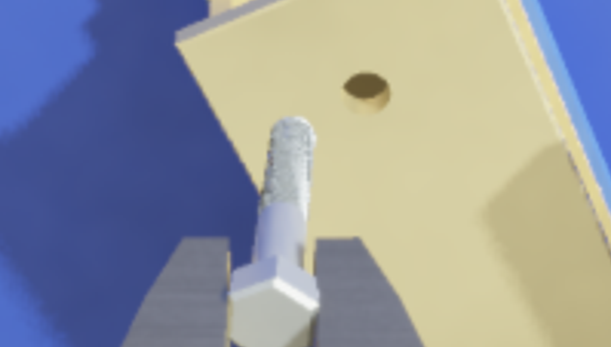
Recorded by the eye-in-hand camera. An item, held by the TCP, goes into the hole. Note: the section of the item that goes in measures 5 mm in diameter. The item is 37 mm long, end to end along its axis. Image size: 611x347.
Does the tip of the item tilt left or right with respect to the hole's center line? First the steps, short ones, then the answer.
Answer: Tip at [292, 135]
30 mm back along its center line: [275, 279]
If it were straight, that would be at [290, 305]
The difference has a component of 13.4 px left
At about 10.85 px/mm, that's 13.4 / 10.85 = 1.2 mm
Its back end leans asin(1.2 / 30) = 2° that way, so its tip points right
Answer: Right

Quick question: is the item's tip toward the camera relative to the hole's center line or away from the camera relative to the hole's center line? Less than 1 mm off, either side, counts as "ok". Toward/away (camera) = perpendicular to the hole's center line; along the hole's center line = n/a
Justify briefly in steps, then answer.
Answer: Tip at [292, 135], hole at [365, 93]
Gap along the axis ≈ 11.8 mm
Pushed straight in, it lands at [293, 81]
Its miss has a component of 14.6 px toward the camera
Scale that way ≈ 7.51 px/mm
Offset = 14.6 / 7.51 = 1.9 mm
Answer: Toward

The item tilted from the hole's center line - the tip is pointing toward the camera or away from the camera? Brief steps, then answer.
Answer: If it were straight, the item would be seen about 32° from end-on
It's seen about 26° from end-on
Its back end leans 32 - 26 = 6° toward the camera, so its tip points away from the camera
Answer: Away
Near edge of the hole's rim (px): [365, 72]
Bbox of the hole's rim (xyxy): [340, 72, 390, 115]
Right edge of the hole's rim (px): [390, 93]
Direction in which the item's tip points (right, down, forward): [0.10, -0.48, 0.87]
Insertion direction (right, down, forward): [0.06, -0.56, 0.83]
